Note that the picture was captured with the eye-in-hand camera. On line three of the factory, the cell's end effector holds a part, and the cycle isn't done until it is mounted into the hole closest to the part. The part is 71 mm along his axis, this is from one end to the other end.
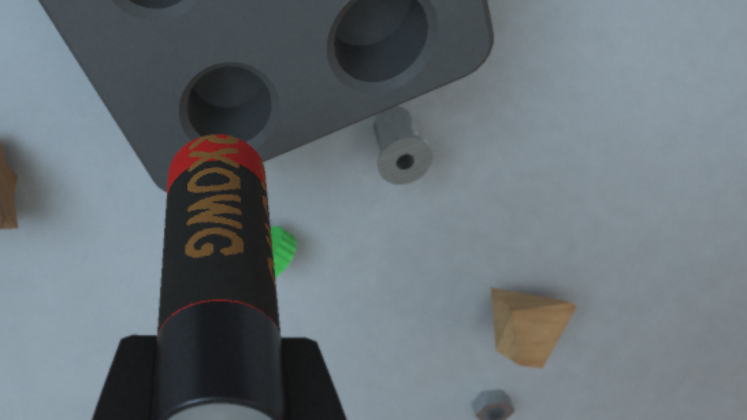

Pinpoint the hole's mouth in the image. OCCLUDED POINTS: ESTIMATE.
(229, 111)
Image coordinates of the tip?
(216, 177)
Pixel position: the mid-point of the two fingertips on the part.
(218, 343)
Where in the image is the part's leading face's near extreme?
(215, 133)
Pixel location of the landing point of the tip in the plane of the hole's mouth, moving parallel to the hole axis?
(215, 92)
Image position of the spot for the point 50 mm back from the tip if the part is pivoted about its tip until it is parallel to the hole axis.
(218, 346)
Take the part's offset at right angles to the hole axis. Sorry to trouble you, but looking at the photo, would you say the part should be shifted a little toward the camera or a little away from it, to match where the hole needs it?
away
